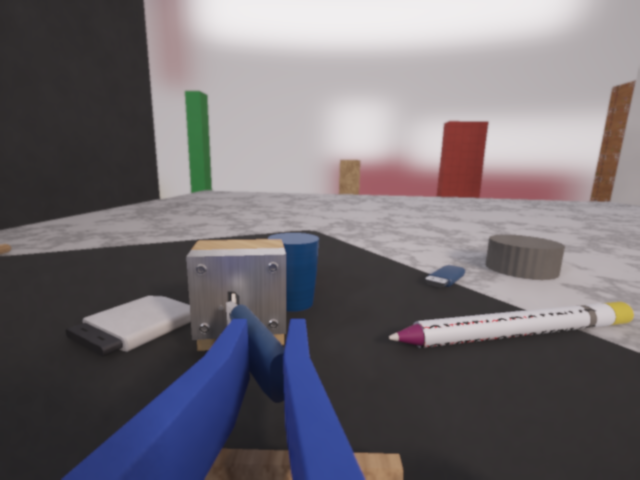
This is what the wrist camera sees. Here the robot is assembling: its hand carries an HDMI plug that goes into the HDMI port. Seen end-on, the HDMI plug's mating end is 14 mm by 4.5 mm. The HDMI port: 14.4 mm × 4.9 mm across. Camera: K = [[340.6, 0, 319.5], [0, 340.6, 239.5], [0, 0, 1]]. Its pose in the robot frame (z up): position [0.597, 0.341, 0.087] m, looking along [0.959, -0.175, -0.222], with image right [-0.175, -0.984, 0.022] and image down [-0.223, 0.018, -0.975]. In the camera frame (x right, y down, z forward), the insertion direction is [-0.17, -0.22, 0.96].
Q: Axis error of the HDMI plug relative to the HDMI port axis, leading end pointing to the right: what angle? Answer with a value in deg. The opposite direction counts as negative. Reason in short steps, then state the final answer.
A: Leading end at (232, 317)
30 mm back along its center line: (260, 353)
If it were straight, that would be at (225, 358)
The difference has a component of 34.1 px to the right
At about 3.13 px/mm, that's 34.1 / 3.13 = 10.9 mm
Its rear end leans asin(10.9 / 30) = 21° that way, so its leading end points to the left
Answer: -21
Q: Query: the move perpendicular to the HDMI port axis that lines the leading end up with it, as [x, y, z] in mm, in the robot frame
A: [0.0, 0.2, 0.0]
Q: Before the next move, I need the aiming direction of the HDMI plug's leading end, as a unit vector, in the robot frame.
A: [0.93, 0.37, 0.01]
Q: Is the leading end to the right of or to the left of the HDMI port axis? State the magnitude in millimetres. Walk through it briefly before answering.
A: Leading end at (232, 317), HDMI port at (233, 307)
Gap along the axis ≈ 10.0 mm
Pushed straight in, it lands at (234, 307)
Its miss has a component of 0.4 px to the right
Scale that way ≈ 2.37 px/mm
Offset = 0.4 / 2.37 = 0.2 mm
Answer: right, 0.2 mm
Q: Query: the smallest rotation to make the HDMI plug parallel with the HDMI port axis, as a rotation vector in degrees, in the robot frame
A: [0, 1, -22]
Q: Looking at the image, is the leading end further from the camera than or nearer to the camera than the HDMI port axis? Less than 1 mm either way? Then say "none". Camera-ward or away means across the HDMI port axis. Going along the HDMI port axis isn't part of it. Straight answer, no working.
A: none
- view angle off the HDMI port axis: 24 degrees
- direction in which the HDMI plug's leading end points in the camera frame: [-0.52, -0.21, 0.83]
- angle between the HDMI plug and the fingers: 32 degrees
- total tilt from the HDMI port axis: 22 degrees
